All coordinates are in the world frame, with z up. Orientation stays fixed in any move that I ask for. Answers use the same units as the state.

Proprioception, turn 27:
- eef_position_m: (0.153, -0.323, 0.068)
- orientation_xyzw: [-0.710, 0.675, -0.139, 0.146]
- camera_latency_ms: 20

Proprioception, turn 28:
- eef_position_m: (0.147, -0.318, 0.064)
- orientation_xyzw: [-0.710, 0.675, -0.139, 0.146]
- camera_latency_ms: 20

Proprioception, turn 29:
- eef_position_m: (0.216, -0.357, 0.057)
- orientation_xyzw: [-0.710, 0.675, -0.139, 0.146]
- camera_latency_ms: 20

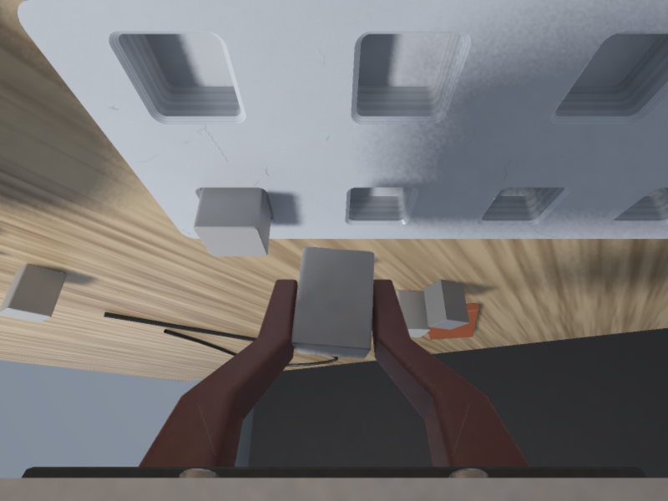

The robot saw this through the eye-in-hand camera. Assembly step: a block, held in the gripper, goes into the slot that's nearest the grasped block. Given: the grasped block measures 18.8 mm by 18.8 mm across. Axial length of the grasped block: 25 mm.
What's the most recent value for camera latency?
20 ms
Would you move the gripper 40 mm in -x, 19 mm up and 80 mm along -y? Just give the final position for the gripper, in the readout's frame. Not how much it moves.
(0.176, -0.437, 0.076)
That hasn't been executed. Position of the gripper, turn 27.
(0.153, -0.323, 0.068)
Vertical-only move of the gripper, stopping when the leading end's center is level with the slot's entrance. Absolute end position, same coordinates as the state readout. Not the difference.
(0.216, -0.357, 0.035)
